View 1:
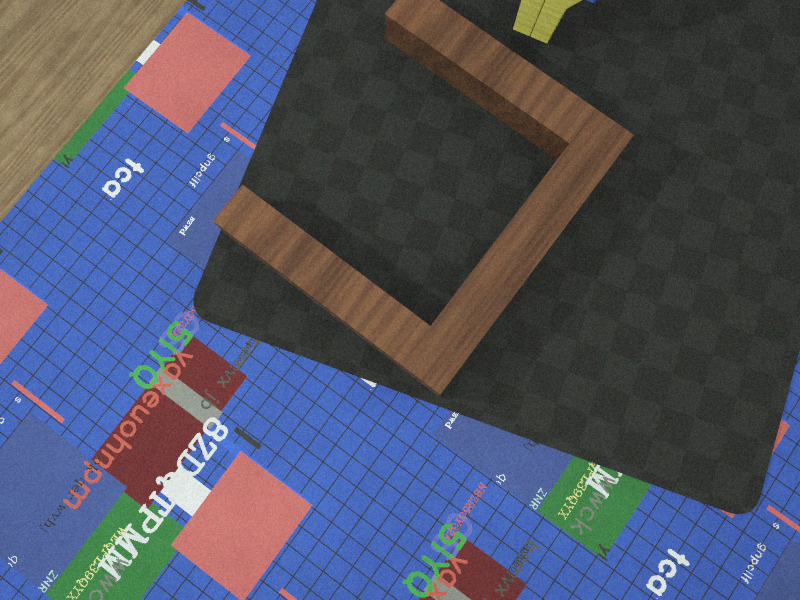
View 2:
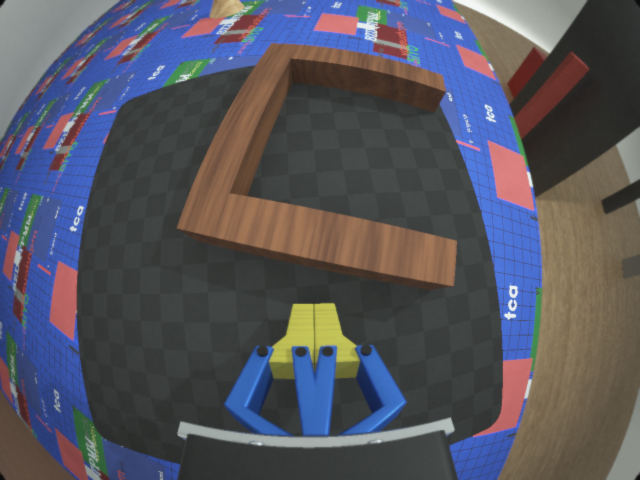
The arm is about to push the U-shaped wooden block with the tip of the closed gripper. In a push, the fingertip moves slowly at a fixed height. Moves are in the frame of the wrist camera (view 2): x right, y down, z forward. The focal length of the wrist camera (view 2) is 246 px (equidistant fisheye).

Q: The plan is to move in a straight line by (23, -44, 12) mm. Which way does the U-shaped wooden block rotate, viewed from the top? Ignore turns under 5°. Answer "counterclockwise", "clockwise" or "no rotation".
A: counterclockwise
